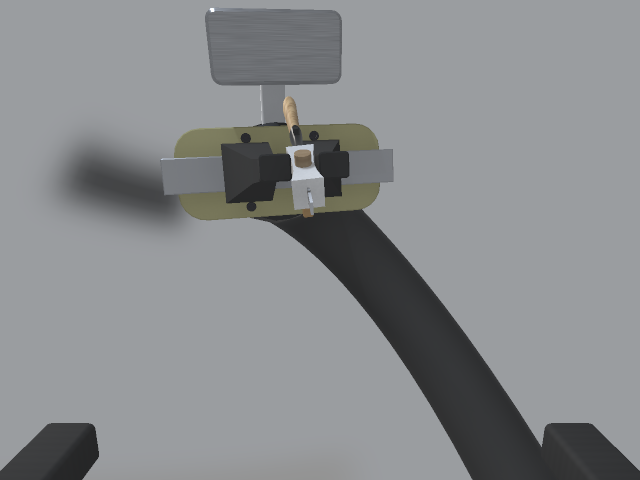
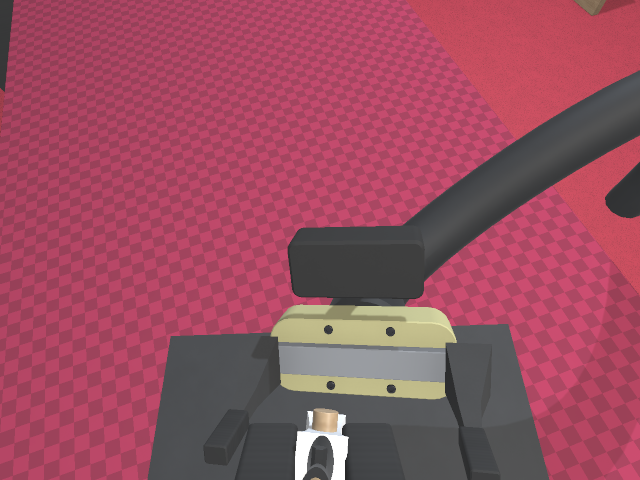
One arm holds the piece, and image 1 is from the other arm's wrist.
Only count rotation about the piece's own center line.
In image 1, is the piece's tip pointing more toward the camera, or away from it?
Toward
